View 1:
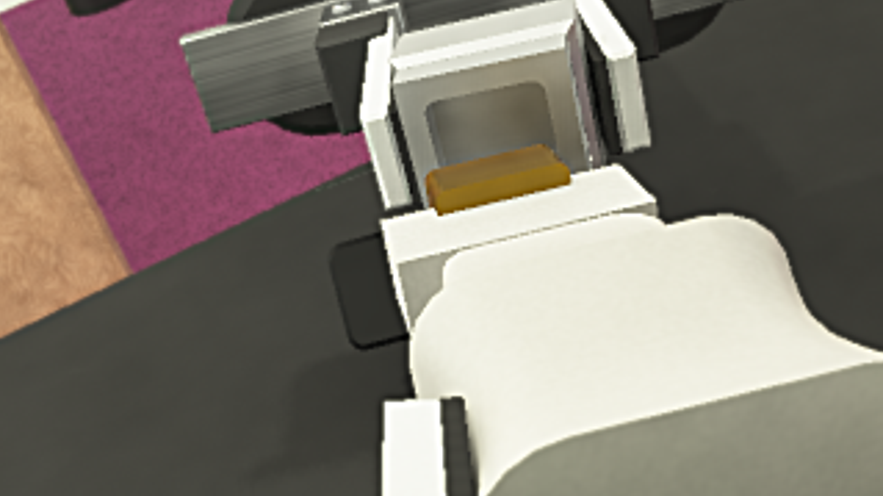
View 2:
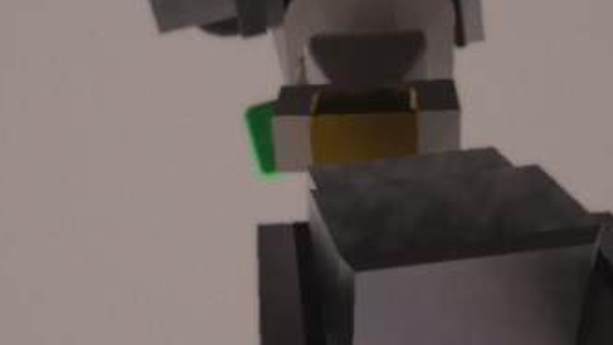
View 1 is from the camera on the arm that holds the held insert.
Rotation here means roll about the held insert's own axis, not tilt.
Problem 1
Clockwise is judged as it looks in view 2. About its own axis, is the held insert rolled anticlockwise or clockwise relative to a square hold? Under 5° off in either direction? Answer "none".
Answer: Clockwise
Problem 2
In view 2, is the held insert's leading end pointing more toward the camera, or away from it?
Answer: Toward
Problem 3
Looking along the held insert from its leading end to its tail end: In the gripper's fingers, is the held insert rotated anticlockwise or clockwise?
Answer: Clockwise
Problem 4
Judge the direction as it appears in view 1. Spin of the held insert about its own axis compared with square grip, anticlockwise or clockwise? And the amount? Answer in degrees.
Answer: 8° anticlockwise
